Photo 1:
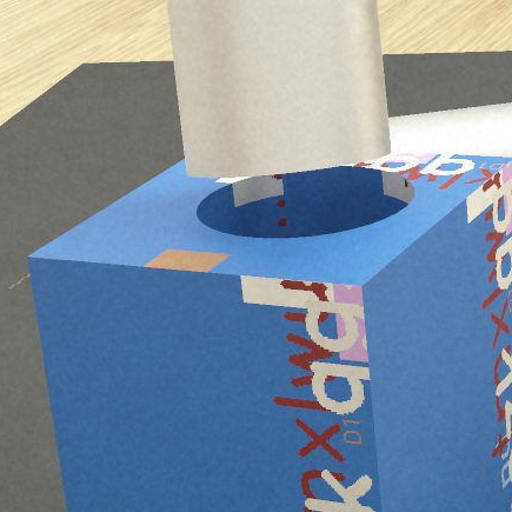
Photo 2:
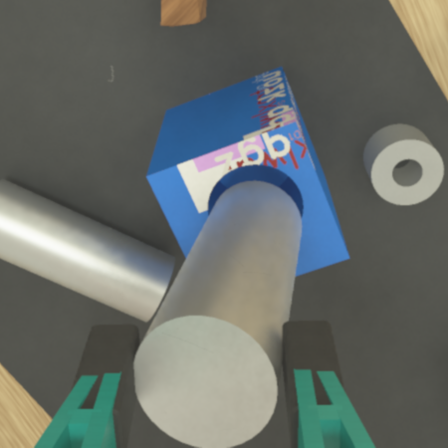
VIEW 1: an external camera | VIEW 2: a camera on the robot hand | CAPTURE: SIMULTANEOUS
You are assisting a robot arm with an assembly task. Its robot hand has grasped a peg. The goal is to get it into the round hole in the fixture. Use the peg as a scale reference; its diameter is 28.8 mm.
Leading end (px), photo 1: (289, 162)
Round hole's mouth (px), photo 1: (305, 200)
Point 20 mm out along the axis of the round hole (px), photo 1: (291, 63)
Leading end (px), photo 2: (256, 224)
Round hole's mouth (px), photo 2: (255, 208)
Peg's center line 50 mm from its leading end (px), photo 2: (229, 305)
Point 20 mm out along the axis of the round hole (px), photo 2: (257, 241)
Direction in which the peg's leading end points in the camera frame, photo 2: [0.17, -0.18, 0.97]
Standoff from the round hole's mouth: 6 mm
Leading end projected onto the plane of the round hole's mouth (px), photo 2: (255, 214)
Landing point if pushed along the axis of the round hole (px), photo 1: (293, 205)
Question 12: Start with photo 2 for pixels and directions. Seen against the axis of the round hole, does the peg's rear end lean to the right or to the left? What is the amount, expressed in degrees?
Left, 9°
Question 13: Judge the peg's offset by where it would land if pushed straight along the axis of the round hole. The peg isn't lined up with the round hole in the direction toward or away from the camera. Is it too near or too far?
Too far
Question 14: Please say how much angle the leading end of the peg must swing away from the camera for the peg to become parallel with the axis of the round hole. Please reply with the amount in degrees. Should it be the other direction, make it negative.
-8
